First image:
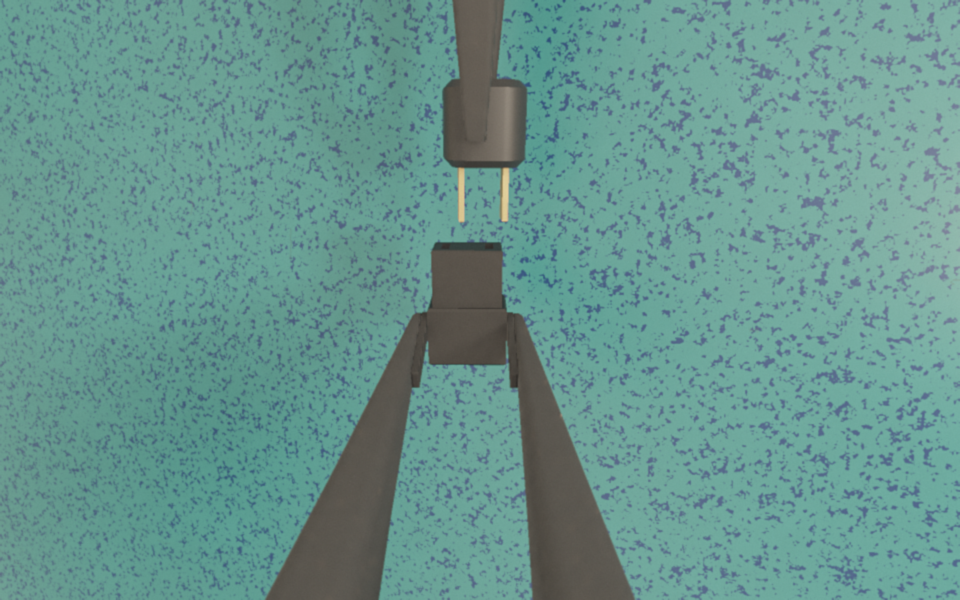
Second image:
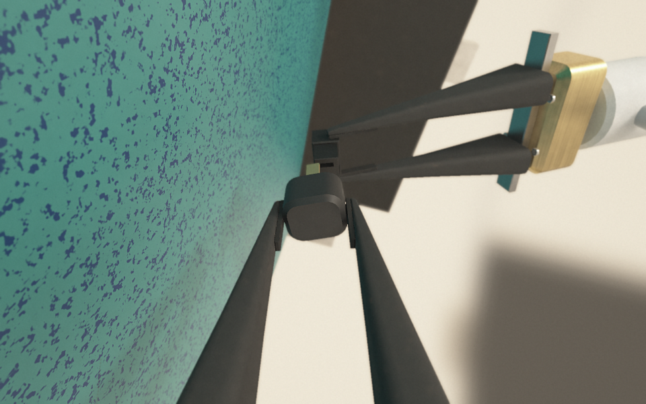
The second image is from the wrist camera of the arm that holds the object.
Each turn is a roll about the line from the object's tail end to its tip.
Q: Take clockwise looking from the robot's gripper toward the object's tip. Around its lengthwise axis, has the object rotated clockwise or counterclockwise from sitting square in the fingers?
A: counterclockwise
